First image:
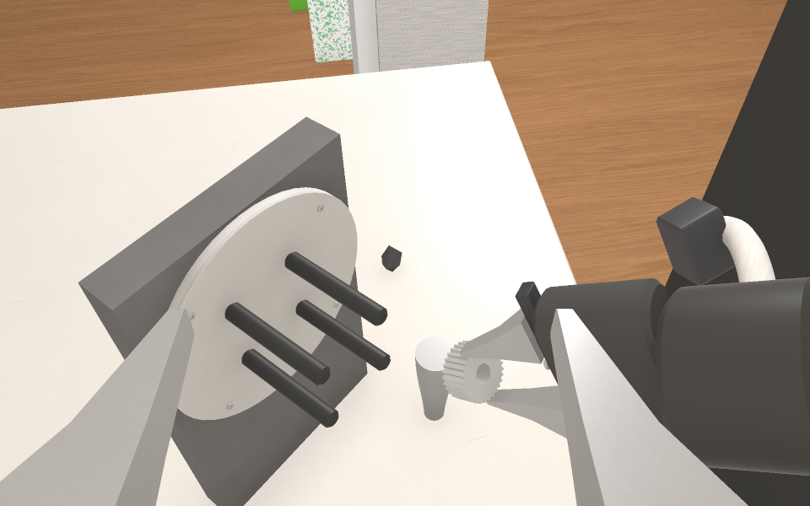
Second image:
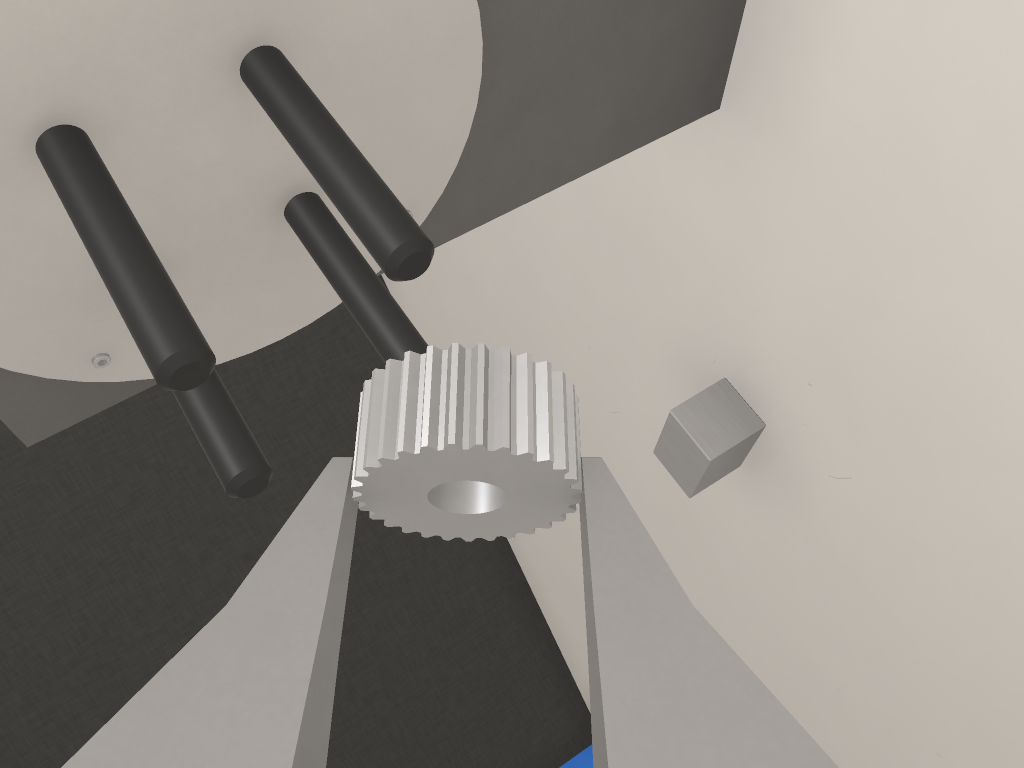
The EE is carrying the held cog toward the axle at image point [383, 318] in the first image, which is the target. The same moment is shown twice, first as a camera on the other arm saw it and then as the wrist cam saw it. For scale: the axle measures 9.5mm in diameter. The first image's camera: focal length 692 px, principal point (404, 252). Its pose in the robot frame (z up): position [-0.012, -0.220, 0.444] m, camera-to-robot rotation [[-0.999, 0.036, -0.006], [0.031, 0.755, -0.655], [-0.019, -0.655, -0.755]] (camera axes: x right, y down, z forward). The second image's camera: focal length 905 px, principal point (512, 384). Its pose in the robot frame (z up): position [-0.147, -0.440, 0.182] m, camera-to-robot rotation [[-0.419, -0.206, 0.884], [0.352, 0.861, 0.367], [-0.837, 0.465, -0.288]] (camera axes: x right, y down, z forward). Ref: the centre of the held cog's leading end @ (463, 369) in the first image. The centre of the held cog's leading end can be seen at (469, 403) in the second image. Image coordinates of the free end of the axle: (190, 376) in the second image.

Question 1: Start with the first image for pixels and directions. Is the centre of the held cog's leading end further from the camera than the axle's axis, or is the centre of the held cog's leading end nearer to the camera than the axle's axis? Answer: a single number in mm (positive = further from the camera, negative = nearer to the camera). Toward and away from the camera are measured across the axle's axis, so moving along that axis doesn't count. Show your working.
The first image: leading end at (463, 369), axle at (383, 318)
The second image: leading end at (469, 403), axle at (190, 376)
Let g be the gap along the axis, d the offset away from the first image's camera, and s the offset downward in the first image
s ≈ -0.3 mm
In the first image it looks 45.8 mm out along the axis: 0.92 g + 0.4 d = 45.8
In the second image it looks 28.8 mm across the axis (right is positive): 0.88 d + 0.47 s = 28.8
Solving: g = 35.5 mm, d = 32.9 mm
So: 32.9

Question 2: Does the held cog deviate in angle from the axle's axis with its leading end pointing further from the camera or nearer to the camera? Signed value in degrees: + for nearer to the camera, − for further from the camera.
-30

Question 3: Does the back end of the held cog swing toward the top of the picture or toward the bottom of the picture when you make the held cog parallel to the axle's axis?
Down
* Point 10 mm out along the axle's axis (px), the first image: (400, 329)
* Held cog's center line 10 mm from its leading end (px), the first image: (478, 372)
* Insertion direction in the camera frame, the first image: [-0.79, -0.46, 0.42]
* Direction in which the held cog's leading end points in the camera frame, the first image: [-0.65, -0.03, 0.76]
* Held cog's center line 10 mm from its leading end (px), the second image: (467, 473)
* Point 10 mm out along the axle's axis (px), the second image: (216, 424)
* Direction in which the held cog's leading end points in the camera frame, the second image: [0.00, -0.85, 0.53]
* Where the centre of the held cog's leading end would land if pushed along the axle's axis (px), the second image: (342, 229)
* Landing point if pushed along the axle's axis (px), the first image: (405, 332)

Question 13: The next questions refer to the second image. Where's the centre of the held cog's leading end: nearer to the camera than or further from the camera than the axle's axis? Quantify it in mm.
11.9 mm nearer
